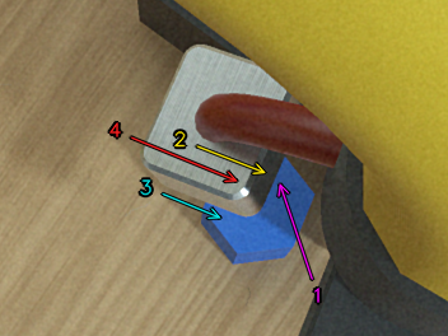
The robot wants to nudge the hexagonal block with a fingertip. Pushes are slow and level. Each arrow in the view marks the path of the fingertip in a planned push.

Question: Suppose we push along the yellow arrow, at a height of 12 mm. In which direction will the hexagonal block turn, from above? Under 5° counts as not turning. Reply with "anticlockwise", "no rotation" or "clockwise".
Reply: clockwise
